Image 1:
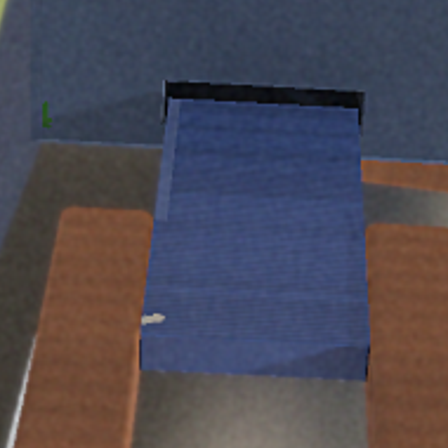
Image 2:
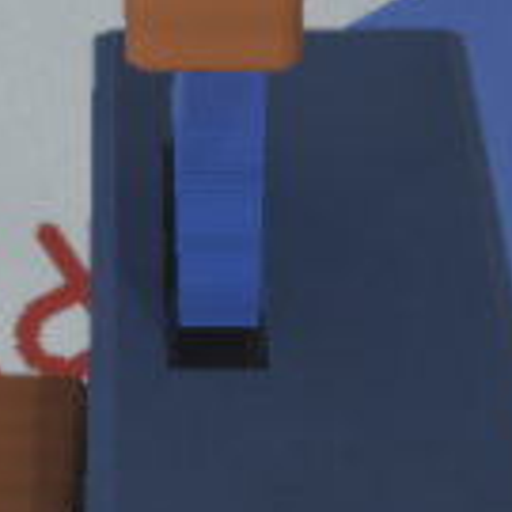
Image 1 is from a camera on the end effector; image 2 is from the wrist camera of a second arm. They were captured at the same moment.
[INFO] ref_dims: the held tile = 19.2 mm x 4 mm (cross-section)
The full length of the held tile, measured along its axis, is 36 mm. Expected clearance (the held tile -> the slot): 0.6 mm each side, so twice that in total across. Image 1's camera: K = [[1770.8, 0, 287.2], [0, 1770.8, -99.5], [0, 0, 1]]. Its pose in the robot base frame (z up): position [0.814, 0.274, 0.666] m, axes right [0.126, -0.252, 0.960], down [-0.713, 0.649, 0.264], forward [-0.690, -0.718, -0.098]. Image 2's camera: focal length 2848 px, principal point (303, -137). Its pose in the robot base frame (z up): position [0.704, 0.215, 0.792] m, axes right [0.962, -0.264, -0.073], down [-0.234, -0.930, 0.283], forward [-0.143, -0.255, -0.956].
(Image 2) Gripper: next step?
It's lined up and straight, so guide it straight in.
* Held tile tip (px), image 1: (262, 118)
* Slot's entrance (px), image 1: (263, 108)
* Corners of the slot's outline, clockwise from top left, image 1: (164, 81), (363, 92), (359, 135), (163, 124)
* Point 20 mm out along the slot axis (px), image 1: (258, 225)
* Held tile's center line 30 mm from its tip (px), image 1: (255, 308)
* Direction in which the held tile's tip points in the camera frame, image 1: [0.01, -0.44, 0.90]
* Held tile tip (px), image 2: (213, 218)
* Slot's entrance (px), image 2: (212, 248)
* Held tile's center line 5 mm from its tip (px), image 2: (215, 140)
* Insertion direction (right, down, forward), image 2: [-0.03, 0.88, 0.47]
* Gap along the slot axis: 2.0 mm
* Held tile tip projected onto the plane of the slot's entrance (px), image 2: (212, 248)
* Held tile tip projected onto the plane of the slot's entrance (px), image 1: (263, 108)
